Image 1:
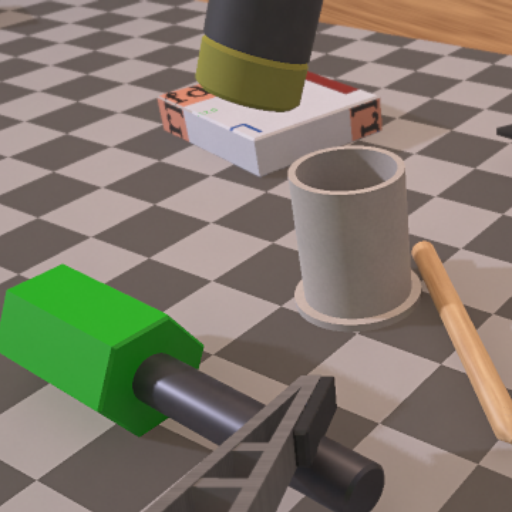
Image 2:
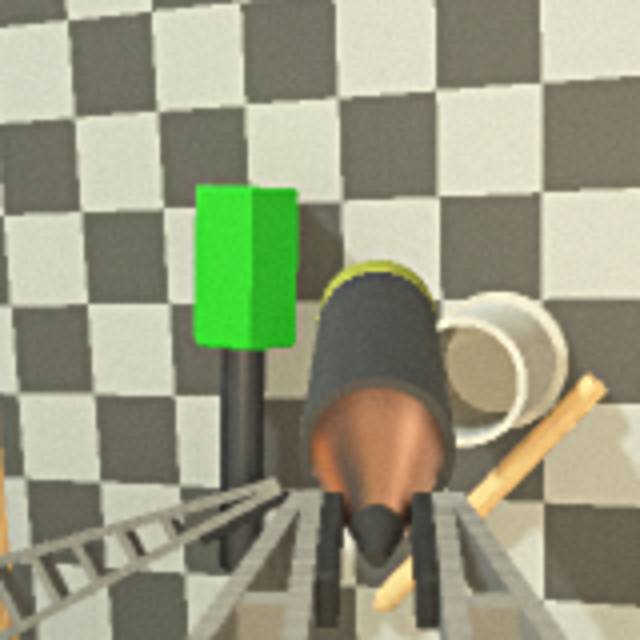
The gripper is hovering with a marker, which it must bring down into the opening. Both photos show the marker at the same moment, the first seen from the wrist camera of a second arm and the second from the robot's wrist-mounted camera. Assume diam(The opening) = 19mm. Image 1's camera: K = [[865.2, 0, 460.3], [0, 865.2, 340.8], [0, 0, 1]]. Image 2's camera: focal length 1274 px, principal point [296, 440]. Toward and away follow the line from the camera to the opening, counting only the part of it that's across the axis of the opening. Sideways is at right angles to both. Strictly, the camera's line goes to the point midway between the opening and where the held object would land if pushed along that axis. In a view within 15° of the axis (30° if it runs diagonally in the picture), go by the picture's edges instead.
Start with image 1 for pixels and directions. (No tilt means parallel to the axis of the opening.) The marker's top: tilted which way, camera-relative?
Away from the camera.

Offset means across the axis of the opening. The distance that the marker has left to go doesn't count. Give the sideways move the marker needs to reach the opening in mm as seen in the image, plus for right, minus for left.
+16 mm

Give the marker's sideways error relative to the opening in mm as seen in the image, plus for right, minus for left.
-16 mm

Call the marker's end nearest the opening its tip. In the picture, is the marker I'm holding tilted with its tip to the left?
Yes

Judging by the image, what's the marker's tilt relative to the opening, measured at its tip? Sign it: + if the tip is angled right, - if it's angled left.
-20°
